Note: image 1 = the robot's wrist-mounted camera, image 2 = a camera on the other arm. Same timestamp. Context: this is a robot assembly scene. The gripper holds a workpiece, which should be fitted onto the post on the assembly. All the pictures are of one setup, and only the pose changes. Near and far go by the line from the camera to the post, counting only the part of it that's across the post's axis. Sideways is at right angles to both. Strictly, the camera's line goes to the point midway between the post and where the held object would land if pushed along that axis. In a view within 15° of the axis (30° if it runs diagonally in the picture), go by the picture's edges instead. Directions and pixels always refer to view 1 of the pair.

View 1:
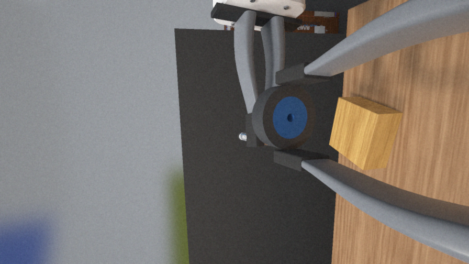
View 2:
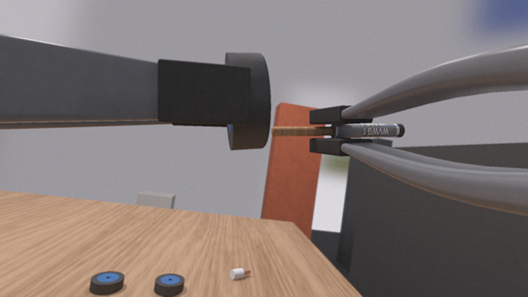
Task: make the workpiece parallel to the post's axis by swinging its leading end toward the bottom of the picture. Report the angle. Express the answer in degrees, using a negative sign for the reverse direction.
+0.9
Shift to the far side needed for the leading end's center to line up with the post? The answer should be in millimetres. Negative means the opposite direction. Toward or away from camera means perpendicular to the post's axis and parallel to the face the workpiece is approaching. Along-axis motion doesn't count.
+17
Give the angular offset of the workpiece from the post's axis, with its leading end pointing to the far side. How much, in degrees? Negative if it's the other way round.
-2.3
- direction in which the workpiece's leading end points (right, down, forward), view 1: [-0.42, -0.10, 0.90]

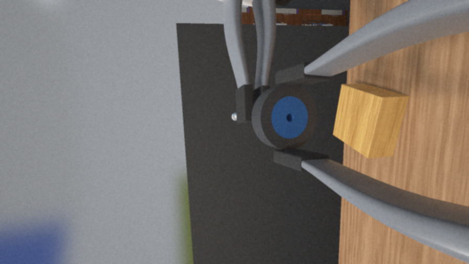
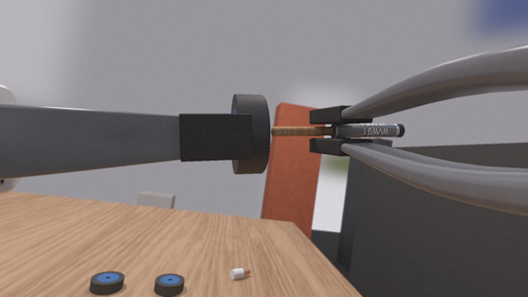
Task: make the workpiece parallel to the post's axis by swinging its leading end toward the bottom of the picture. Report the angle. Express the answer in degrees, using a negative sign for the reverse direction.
+0.1
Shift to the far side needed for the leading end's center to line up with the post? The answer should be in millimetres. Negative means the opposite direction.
-2
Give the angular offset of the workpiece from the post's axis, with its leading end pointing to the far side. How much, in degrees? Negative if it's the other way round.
+0.6
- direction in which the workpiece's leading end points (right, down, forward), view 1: [-0.34, -0.06, 0.94]

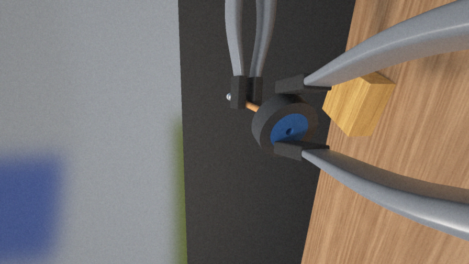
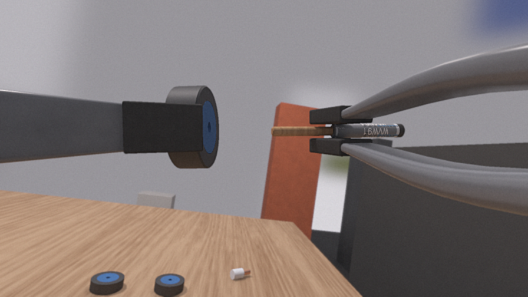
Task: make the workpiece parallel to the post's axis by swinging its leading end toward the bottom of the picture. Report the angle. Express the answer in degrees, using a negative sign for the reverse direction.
+16.1
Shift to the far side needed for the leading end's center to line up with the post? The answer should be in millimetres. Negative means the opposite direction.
+3
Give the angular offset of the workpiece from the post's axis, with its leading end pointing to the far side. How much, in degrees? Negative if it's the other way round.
-7.2
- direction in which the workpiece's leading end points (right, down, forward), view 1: [-0.32, -0.56, 0.76]

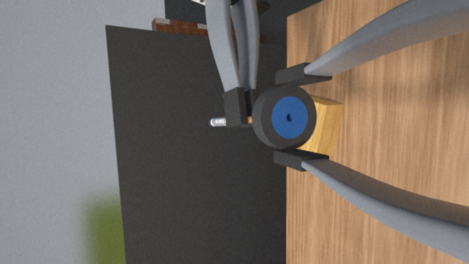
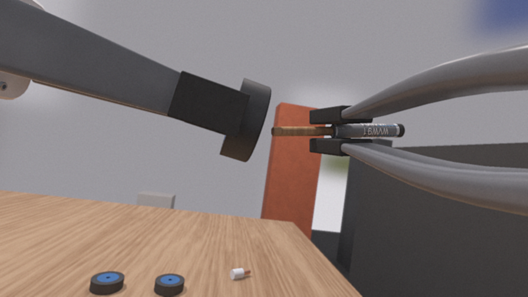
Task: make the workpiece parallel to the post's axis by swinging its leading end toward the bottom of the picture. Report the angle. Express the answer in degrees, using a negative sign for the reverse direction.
+2.4
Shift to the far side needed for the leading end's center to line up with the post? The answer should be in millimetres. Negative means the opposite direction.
+4
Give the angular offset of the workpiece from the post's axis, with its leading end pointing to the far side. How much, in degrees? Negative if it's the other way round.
+18.9
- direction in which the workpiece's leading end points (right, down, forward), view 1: [-0.36, -0.06, 0.93]
